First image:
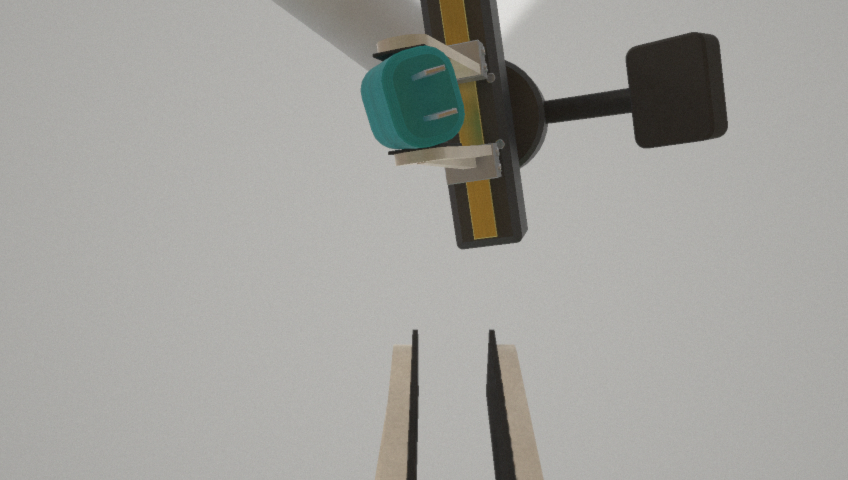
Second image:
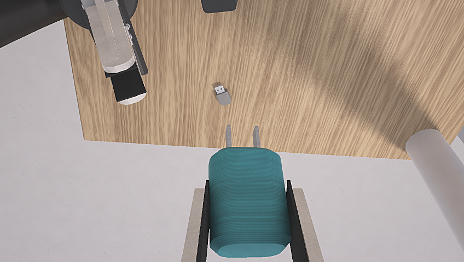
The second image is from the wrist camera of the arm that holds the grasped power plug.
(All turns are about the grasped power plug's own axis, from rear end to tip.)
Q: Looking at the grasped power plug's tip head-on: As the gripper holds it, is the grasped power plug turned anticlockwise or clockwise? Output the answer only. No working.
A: Anticlockwise
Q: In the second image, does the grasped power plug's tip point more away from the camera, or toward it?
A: Away
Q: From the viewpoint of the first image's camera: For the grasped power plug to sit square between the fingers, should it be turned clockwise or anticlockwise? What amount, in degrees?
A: Clockwise, 9°
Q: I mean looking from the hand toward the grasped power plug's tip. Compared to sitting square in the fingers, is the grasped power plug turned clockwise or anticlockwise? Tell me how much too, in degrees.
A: Clockwise, 9°
